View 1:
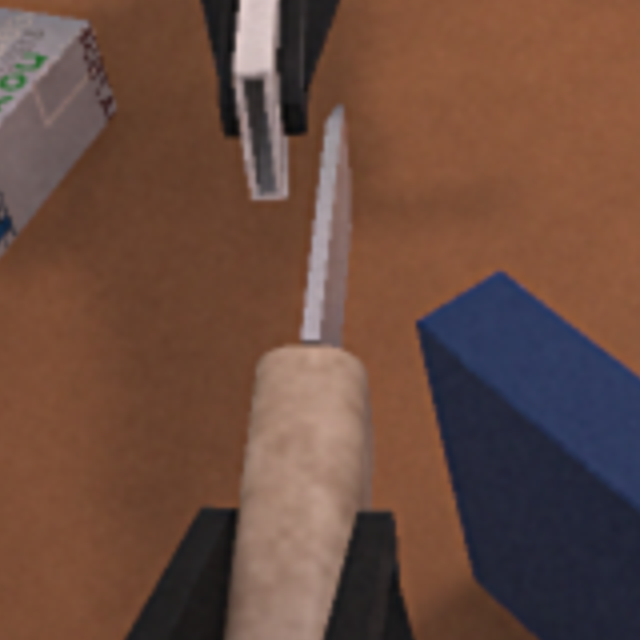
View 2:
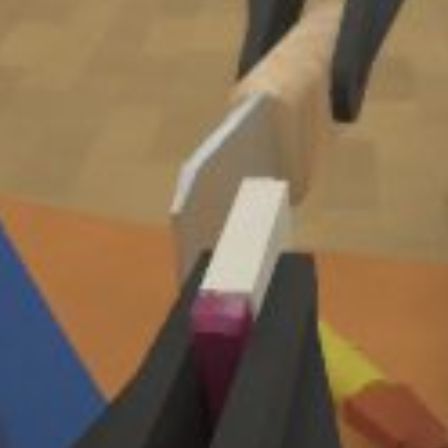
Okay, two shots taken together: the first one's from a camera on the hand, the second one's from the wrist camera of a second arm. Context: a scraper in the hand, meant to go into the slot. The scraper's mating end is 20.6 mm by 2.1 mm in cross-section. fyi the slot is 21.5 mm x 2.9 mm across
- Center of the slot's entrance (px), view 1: (260, 138)
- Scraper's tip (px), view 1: (342, 140)
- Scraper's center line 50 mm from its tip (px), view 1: (316, 410)
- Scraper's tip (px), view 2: (178, 258)
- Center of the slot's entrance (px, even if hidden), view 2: (272, 261)
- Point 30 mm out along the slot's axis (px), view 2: (299, 169)
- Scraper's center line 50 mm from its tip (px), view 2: (269, 143)
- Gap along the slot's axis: 0.7 mm
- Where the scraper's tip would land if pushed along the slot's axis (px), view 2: (177, 261)
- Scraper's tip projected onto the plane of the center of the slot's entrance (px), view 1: (342, 137)
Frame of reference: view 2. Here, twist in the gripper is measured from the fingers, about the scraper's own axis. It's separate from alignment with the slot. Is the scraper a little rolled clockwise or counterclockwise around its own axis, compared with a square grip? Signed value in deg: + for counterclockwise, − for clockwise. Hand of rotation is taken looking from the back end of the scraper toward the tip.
-1.8
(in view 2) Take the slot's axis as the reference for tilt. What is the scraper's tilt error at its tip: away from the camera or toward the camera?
The tip is off by 2.3° toward the camera.
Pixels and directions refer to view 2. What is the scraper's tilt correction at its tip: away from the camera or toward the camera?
The tip needs 2.3° away from the camera.
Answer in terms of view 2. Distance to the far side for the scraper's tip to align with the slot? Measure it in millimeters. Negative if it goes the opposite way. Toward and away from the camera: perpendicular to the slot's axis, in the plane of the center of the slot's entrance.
-4.9
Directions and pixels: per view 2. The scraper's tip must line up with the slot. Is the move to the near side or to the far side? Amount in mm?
Near side, 4.9 mm
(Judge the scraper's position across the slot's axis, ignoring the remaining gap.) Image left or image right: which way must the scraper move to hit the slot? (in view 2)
Image right
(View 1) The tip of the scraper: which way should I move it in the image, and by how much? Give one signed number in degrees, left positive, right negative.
4.7°
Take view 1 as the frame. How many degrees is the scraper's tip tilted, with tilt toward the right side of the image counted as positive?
4.7°
